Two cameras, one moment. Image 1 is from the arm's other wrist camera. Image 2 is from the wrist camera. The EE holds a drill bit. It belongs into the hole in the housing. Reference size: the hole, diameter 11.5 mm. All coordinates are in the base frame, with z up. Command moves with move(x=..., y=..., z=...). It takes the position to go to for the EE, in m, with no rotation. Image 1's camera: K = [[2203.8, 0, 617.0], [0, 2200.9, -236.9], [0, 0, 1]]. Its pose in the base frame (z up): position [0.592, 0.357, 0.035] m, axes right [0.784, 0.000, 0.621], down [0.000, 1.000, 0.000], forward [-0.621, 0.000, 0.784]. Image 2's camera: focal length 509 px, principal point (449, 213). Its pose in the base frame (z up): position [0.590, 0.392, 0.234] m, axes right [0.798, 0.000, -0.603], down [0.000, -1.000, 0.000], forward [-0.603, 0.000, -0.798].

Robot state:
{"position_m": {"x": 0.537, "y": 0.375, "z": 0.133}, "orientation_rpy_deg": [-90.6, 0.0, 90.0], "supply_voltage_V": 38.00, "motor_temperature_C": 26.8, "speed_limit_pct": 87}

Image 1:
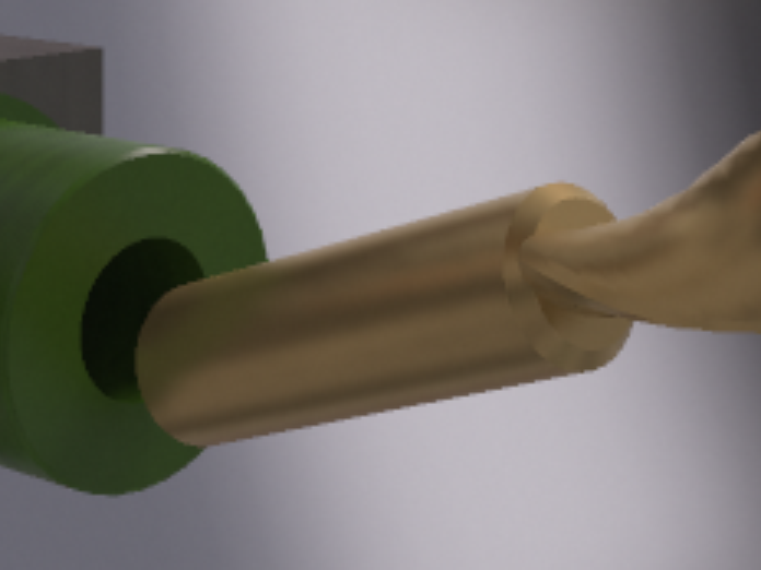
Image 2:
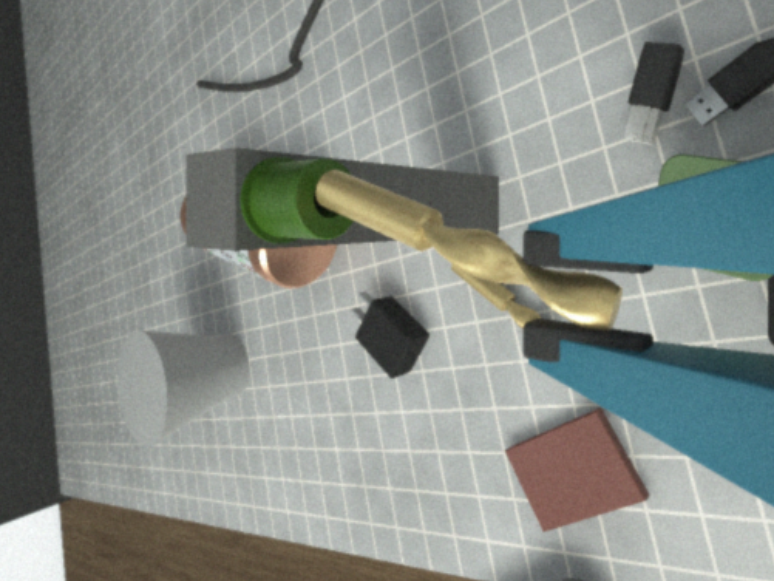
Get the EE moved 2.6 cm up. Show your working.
Now at {"x": 0.537, "y": 0.375, "z": 0.133}
Move by {"x": 0.000, "y": 0.000, "z": 0.026}
x: 0.537 + 0.000 = 0.537
y: 0.375 + 0.000 = 0.375
z: 0.133 + 0.026 = 0.159
=> move(x=0.537, y=0.375, z=0.159)
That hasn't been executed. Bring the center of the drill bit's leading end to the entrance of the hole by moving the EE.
move(x=0.534, y=0.372, z=0.131)
